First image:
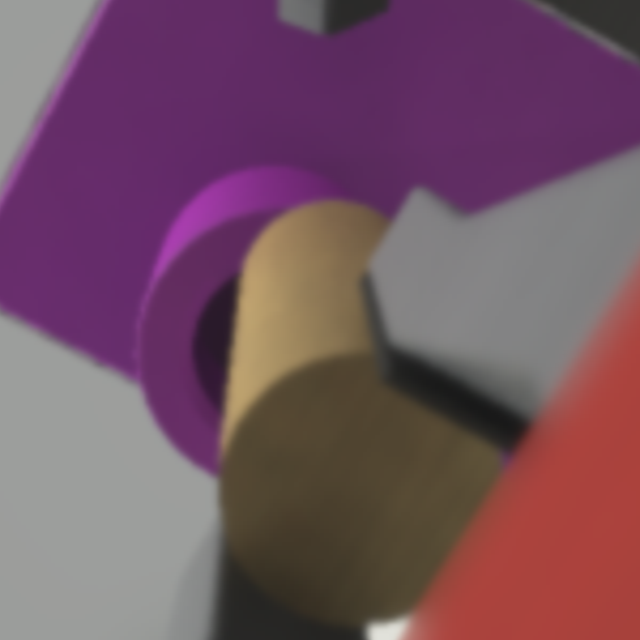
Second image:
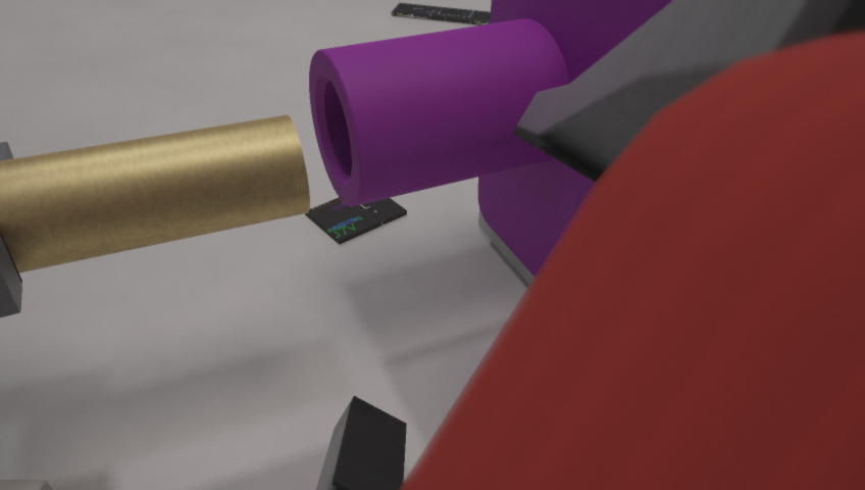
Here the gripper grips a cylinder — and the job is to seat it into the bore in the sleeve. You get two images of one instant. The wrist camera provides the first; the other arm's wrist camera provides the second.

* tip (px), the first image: (332, 291)
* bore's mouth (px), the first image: (282, 353)
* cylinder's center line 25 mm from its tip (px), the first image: (338, 333)
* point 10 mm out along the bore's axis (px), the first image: (283, 367)
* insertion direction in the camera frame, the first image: [-0.03, -0.19, 0.98]
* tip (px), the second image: (296, 164)
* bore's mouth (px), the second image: (332, 130)
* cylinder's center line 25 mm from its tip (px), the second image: (192, 183)
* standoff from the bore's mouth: 13.6 mm
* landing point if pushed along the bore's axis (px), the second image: (348, 153)
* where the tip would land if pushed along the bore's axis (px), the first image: (328, 275)
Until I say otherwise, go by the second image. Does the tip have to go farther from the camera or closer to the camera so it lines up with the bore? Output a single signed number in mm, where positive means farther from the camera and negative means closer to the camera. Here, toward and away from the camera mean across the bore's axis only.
11.0
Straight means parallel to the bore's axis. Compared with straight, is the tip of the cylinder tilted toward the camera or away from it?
The tip is tilted 2° toward the camera.
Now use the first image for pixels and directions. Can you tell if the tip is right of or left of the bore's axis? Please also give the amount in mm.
6.5 mm right
